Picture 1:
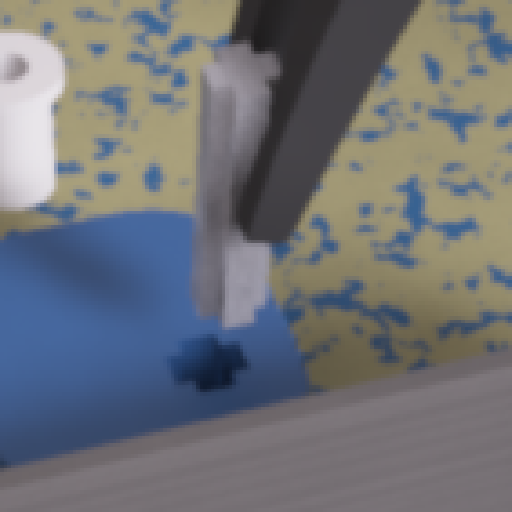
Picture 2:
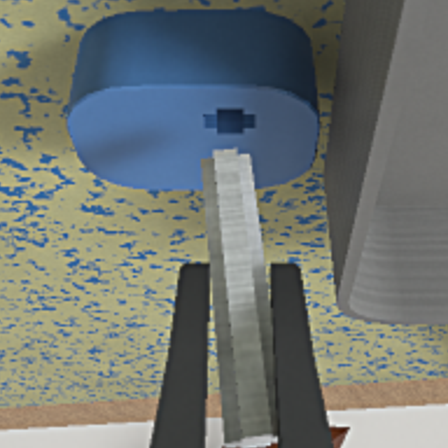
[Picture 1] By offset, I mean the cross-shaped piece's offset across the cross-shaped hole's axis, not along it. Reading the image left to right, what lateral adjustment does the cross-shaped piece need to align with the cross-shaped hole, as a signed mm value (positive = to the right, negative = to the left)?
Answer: -2 mm

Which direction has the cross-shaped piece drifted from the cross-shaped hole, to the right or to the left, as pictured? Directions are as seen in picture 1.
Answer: It has drifted to the right.

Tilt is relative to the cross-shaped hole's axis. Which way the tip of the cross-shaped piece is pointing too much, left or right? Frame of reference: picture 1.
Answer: It points too much to the left.

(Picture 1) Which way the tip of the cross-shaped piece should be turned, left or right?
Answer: It should be turned to the right.

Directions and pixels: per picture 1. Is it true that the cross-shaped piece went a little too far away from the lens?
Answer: Yes

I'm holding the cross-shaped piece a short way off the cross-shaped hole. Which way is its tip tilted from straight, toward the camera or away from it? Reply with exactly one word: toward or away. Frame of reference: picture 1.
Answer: away
